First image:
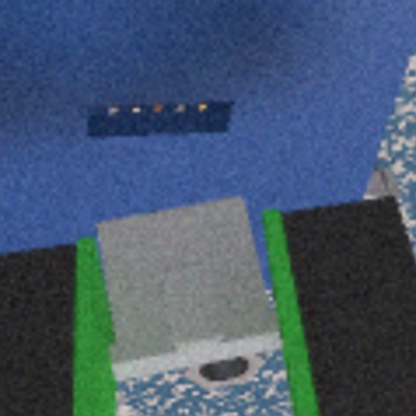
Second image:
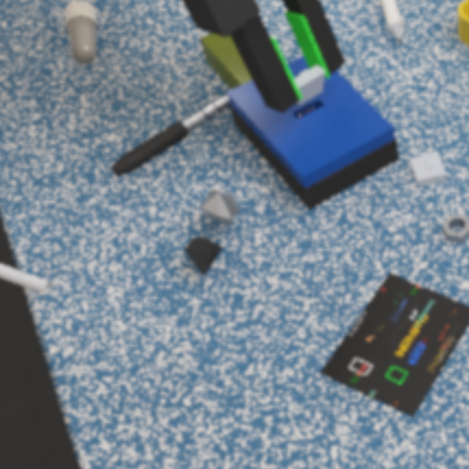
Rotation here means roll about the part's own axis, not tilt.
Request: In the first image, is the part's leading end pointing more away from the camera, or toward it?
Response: away
